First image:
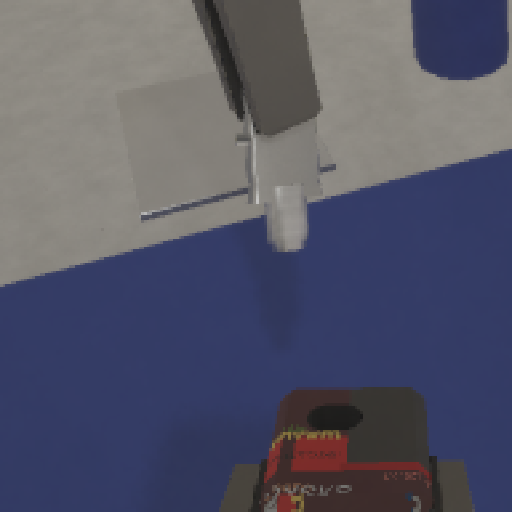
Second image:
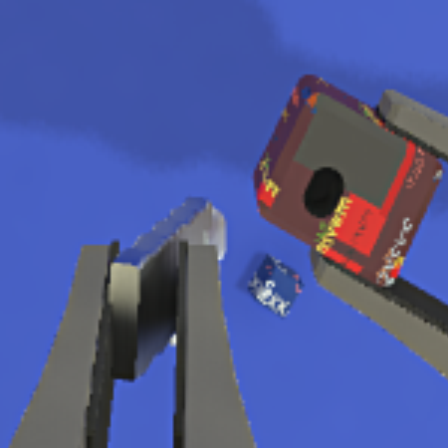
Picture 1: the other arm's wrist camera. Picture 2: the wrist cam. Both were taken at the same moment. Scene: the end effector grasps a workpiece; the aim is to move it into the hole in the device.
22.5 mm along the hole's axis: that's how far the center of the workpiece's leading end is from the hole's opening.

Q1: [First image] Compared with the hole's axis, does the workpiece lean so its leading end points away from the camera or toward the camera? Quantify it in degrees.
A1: Toward, 19°
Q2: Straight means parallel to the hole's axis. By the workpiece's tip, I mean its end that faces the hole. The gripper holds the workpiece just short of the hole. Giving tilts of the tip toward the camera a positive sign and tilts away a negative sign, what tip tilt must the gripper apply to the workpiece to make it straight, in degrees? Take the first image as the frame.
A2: -19°
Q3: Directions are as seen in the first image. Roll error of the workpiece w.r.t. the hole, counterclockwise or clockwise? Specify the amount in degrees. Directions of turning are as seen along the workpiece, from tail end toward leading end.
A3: Counterclockwise, 28°
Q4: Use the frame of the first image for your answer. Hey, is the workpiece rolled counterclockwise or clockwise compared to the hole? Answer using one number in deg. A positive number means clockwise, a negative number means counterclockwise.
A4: -28
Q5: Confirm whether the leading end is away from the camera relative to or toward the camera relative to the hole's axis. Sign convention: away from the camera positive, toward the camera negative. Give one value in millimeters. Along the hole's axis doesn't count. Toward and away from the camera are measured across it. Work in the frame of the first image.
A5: +22.4
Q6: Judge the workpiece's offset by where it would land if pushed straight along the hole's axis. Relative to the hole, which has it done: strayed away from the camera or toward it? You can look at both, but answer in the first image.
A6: away
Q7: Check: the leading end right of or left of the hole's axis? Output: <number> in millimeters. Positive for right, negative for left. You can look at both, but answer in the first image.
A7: -7.8
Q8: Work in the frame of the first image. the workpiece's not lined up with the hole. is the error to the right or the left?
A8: to the left
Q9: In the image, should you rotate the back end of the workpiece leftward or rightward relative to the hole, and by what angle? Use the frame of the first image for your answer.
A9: Rightward, 2°
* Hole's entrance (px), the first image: (334, 417)
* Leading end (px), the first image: (289, 250)
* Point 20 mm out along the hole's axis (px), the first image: (331, 314)
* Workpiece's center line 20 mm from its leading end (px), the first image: (282, 152)
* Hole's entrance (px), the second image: (323, 192)
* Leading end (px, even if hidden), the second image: (214, 230)
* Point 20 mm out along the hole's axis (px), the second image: (338, 231)
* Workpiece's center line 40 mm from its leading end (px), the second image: (135, 309)
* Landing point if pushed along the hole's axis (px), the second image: (212, 186)
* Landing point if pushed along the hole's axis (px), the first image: (292, 352)
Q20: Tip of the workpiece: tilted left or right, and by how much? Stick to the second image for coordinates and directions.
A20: Right by 17°
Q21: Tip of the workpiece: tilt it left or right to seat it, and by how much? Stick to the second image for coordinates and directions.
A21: Left by 17°
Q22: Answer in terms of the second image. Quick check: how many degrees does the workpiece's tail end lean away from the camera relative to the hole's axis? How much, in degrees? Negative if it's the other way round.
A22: -9
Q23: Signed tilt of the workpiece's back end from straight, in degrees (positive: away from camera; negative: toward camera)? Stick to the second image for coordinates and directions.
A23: -9°
